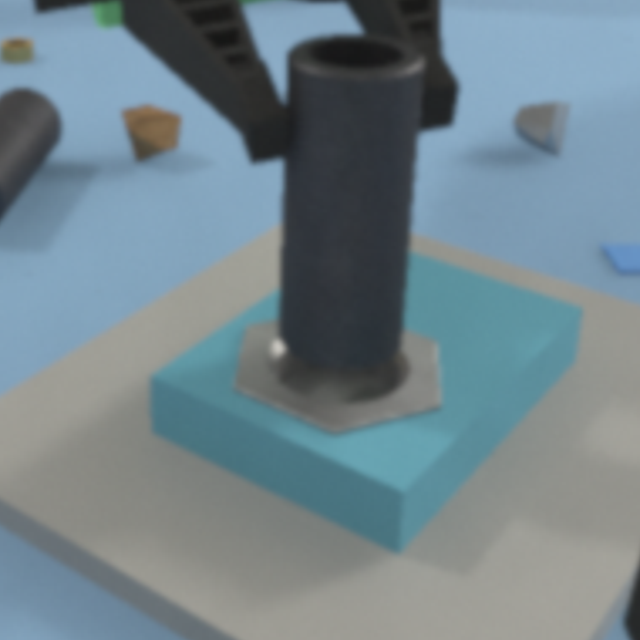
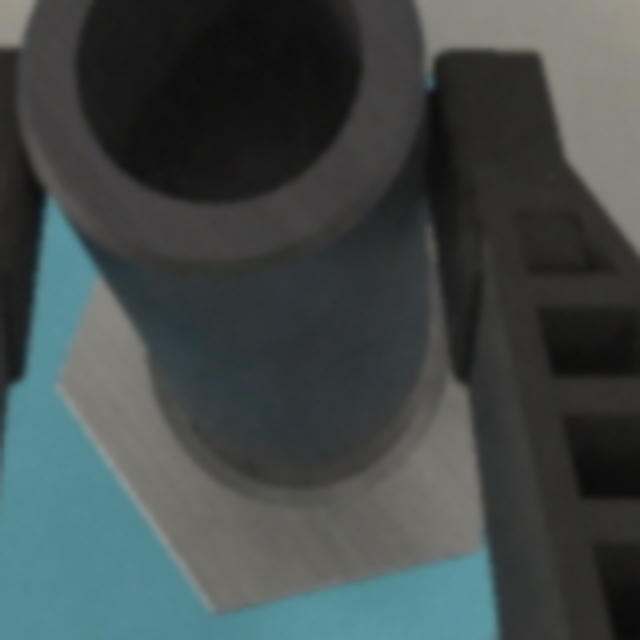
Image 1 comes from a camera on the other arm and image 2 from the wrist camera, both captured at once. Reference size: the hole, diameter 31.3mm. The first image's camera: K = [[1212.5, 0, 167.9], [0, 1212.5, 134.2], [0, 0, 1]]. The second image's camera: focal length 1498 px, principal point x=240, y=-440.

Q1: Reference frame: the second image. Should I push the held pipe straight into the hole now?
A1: Yes. It's lined up and straight, so push it straight in.
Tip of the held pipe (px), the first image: x=339, y=334
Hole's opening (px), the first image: x=338, y=362
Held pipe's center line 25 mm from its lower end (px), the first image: x=344, y=244
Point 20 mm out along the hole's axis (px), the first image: x=342, y=292
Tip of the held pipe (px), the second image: x=292, y=309
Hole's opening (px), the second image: x=297, y=328
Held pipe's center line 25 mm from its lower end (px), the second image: x=273, y=243
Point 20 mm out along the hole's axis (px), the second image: x=283, y=280
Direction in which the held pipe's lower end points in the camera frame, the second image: [0.10, 0.64, 0.76]
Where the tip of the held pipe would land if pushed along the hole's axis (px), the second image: x=297, y=327
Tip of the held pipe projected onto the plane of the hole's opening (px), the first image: x=338, y=362
